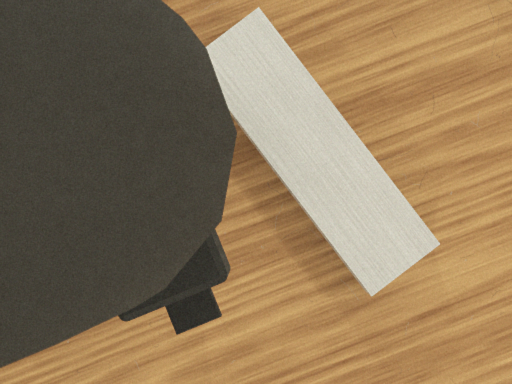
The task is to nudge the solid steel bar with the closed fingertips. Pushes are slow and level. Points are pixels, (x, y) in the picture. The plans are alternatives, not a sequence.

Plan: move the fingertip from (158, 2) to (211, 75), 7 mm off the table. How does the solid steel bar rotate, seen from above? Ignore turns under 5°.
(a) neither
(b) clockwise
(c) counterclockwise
a

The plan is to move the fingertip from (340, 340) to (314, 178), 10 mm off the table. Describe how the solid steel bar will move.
It slides, and turns counterclockwise by about 15° (seen from above).

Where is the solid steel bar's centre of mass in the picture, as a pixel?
(313, 152)

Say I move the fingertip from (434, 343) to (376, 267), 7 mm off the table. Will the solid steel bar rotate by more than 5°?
No

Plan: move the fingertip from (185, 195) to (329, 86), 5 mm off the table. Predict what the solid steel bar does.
It slides, and turns clockwise by about 40° (seen from above).

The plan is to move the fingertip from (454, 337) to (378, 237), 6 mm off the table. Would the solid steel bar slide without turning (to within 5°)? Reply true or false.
true
